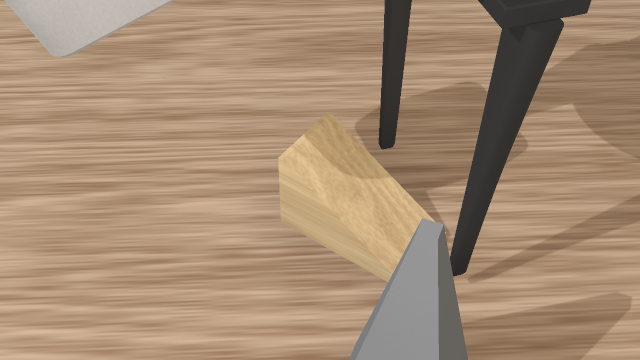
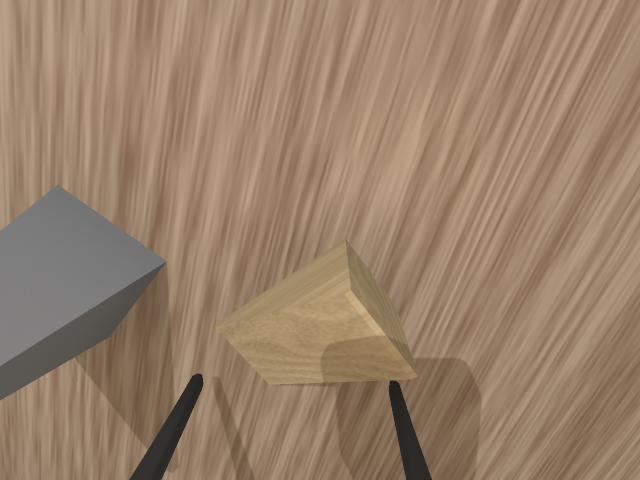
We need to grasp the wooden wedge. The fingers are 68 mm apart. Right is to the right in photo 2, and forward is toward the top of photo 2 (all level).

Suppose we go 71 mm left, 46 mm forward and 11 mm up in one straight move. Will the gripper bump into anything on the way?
Yes.
